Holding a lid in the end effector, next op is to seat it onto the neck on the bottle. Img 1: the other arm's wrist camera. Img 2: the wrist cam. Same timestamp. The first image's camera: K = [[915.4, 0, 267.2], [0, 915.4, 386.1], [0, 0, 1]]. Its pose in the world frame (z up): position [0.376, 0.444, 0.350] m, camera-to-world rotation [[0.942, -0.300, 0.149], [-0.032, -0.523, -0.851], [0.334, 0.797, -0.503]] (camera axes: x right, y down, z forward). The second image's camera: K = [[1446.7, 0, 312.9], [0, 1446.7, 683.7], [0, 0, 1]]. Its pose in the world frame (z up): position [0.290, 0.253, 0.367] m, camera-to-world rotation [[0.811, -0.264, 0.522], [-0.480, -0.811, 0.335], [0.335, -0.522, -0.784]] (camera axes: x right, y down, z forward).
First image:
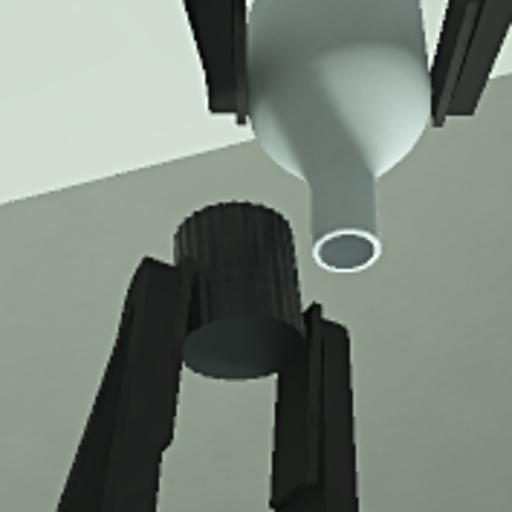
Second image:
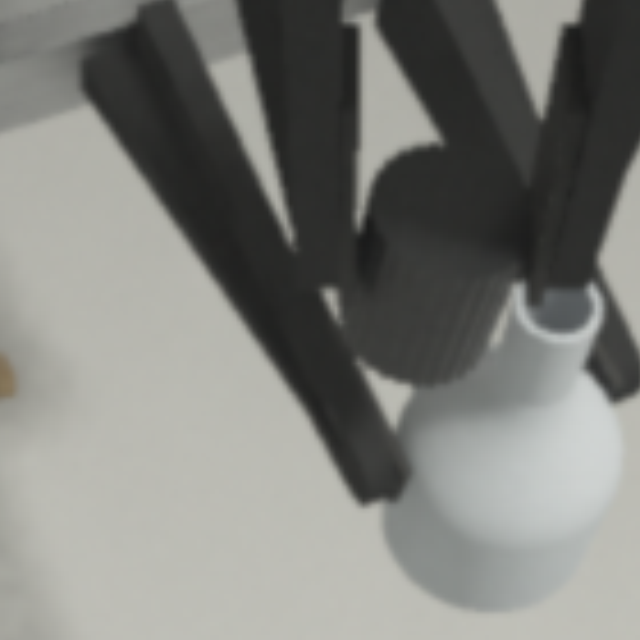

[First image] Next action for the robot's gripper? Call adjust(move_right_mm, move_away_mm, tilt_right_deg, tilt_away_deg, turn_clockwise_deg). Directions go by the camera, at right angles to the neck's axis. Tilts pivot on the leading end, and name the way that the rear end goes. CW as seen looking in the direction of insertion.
adjust(17.3, 4.7, -5, -2, 0)
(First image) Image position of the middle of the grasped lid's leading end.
[233, 240]
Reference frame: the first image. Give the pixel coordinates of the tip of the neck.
[346, 252]
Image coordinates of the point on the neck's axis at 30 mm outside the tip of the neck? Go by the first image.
[355, 423]
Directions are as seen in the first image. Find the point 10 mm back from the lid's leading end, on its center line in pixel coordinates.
[238, 295]
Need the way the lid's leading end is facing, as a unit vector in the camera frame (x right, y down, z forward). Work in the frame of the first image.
[-0.09, -0.88, 0.47]
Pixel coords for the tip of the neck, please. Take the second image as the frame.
[558, 304]
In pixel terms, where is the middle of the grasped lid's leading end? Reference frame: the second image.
[414, 322]
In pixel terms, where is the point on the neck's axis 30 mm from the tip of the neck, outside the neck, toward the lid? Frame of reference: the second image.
[622, 116]
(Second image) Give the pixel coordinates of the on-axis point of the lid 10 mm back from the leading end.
[433, 266]
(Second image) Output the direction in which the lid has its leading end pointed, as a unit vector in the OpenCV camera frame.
[-0.15, 0.39, 0.91]
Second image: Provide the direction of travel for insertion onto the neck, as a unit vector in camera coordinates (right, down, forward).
[-0.06, 0.38, 0.92]
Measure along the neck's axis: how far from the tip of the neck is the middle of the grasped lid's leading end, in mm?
1 mm
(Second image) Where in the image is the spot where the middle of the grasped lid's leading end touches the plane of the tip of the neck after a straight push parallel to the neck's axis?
[412, 328]
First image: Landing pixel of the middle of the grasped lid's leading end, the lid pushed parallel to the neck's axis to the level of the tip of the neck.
[233, 234]
